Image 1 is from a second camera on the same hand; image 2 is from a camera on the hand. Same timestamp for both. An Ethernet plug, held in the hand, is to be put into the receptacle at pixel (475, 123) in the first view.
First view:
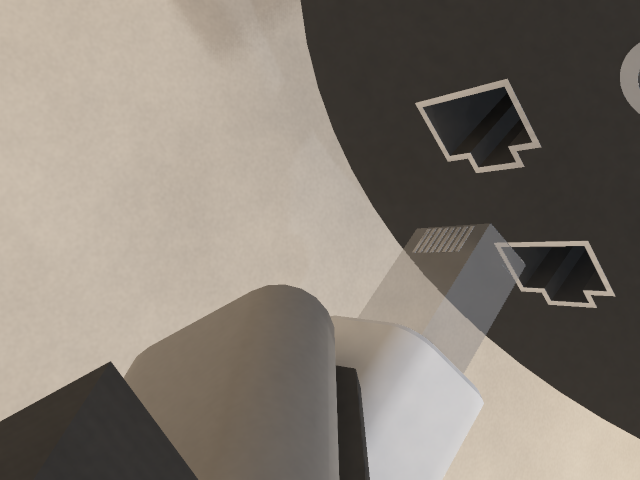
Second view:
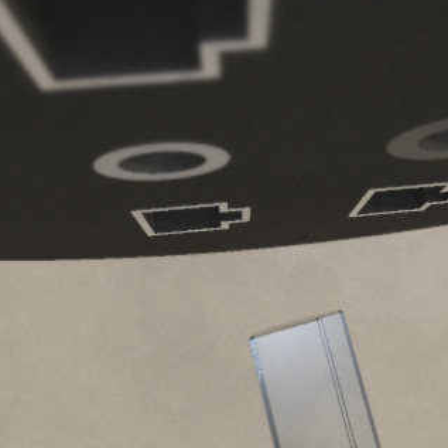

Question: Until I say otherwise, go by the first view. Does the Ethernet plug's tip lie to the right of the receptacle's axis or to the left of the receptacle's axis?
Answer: Right
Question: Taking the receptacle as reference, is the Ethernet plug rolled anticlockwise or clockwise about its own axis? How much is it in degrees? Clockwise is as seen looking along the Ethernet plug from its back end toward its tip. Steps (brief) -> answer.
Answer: Across its tip, its midline runs from [446, 217] to [492, 269]
Matched to the receptacle, that would run from [448, 217] to [490, 269]
So it's rolled about 4° anticlockwise
=> Anticlockwise, 4 degrees
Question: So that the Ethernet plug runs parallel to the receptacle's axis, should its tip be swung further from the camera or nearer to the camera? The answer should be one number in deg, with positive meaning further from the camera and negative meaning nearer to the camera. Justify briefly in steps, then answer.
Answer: If it were straight, the Ethernet plug would be seen about 55° from end-on
It's seen about 62° from end-on
Its back end leans 62 - 55 = 7° further from the camera, so its tip points nearer to the camera
=> 7
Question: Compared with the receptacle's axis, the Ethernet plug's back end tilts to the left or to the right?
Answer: Right
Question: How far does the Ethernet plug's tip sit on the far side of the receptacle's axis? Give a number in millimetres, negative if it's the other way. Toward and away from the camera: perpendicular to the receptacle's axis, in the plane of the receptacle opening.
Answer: 3.5
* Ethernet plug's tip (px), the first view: [469, 244]
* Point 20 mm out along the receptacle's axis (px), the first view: [374, 234]
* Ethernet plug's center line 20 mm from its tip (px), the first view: [375, 396]
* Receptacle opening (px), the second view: [184, 220]
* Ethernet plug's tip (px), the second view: [284, 325]
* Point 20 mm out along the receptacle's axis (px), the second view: [196, 440]
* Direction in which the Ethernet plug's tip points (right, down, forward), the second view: [-0.26, -0.93, 0.27]
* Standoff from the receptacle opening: 11.0 mm
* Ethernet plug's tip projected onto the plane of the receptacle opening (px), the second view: [273, 209]
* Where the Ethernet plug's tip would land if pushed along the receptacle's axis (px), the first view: [517, 184]
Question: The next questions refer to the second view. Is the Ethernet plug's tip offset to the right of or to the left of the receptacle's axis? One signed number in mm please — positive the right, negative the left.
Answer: 8.9
